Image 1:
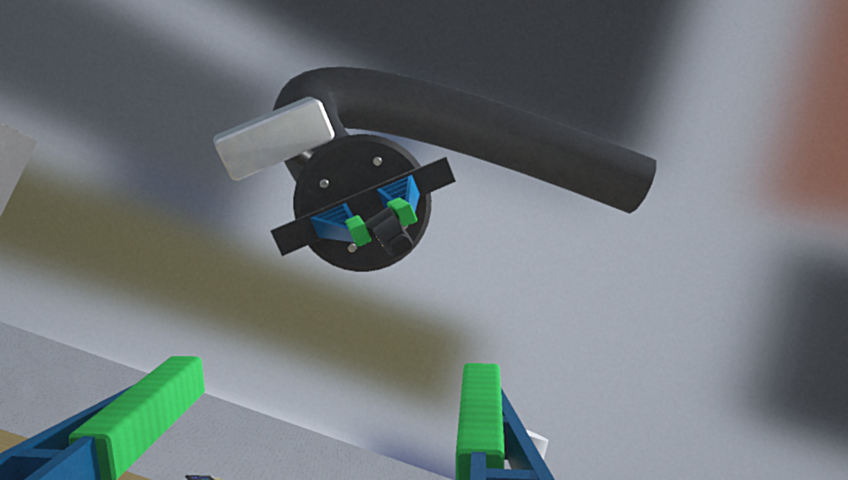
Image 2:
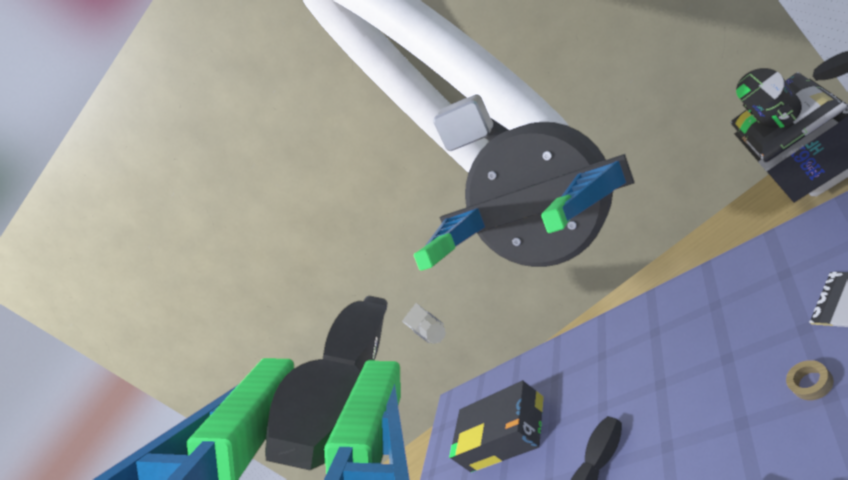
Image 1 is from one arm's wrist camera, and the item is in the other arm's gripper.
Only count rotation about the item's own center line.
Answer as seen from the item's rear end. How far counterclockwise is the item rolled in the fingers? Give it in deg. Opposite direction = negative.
-11
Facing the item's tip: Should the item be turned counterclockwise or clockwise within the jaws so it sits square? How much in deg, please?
clockwise, 11°
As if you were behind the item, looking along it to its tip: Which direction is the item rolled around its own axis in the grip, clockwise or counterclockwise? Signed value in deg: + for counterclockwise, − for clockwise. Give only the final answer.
-11
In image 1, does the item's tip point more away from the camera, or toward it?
toward
